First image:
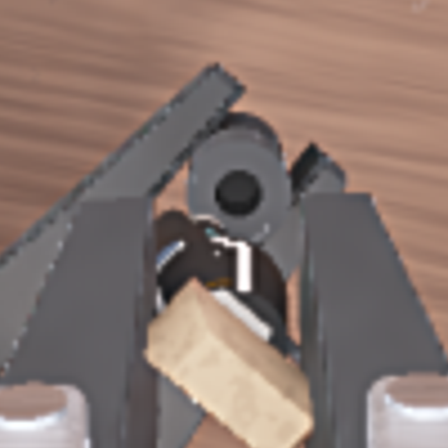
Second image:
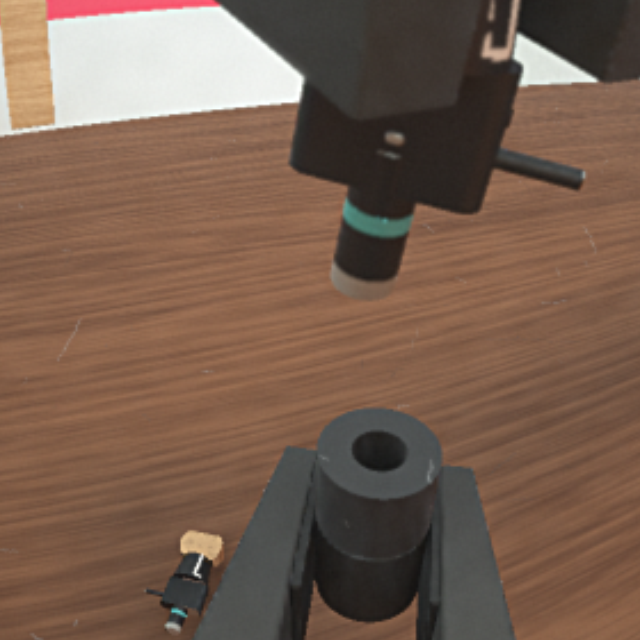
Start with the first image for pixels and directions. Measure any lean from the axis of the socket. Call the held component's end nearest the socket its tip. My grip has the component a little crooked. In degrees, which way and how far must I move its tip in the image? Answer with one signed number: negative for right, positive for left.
-5°
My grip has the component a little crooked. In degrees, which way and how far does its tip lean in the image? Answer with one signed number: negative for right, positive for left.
5°
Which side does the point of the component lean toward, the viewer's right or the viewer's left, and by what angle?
The viewer's left, 5°
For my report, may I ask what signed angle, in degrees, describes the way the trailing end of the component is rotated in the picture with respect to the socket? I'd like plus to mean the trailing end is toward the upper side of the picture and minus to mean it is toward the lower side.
-4°
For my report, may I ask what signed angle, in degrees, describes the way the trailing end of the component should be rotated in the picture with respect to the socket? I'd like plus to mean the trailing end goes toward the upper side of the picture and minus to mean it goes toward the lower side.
+4°
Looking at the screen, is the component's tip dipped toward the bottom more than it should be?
No
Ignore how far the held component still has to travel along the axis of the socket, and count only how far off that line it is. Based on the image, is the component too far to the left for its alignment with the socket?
Yes
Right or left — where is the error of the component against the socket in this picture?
Left
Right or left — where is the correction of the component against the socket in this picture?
Right
